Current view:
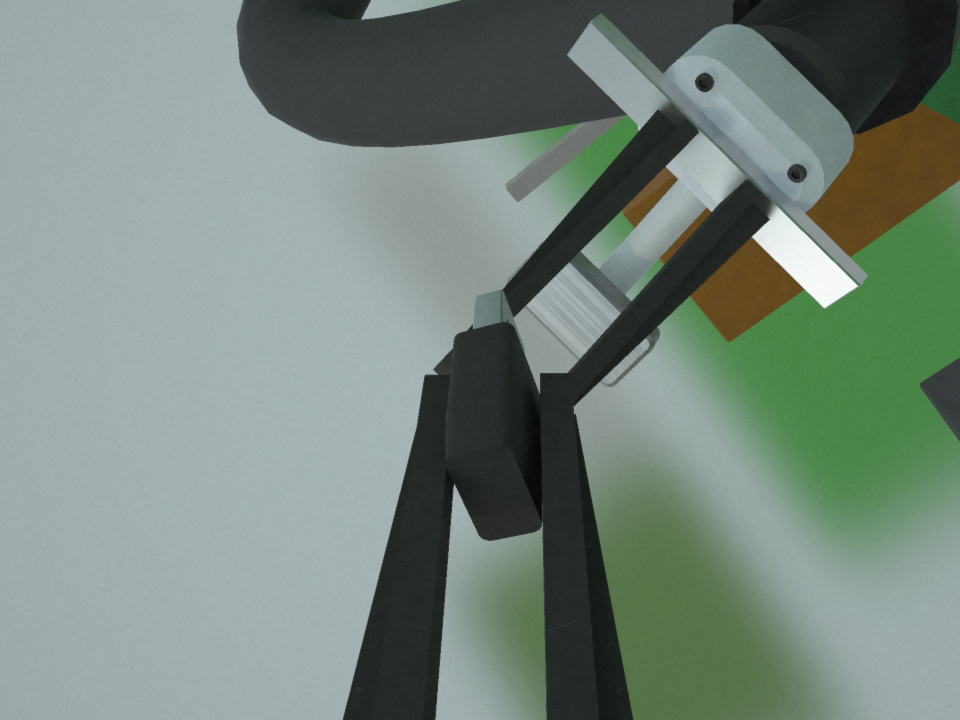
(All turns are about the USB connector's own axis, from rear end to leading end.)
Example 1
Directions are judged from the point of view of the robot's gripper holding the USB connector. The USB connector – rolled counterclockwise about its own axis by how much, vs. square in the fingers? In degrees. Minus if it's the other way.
15.9
